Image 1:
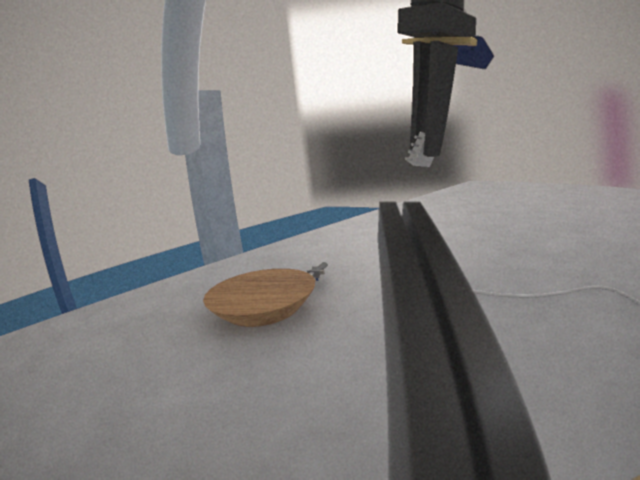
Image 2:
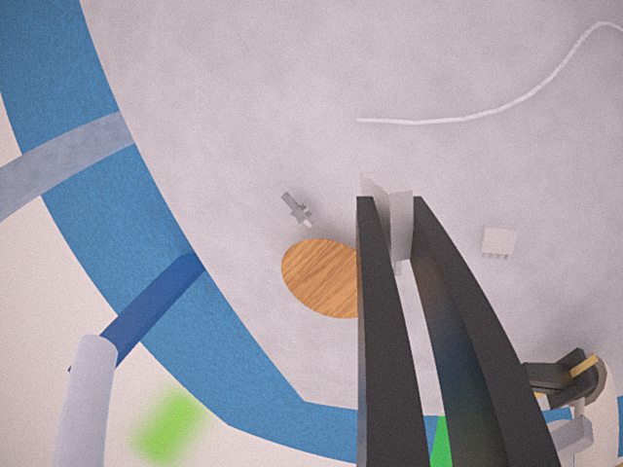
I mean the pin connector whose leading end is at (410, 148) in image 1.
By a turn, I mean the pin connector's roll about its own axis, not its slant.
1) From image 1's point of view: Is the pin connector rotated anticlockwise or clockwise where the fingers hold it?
clockwise
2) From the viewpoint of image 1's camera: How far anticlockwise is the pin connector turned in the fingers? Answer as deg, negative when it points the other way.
-13.2
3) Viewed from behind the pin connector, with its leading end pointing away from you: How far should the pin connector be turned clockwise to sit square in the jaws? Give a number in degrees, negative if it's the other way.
+13.2
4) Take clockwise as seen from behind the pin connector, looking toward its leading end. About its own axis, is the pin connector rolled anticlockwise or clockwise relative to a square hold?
anticlockwise
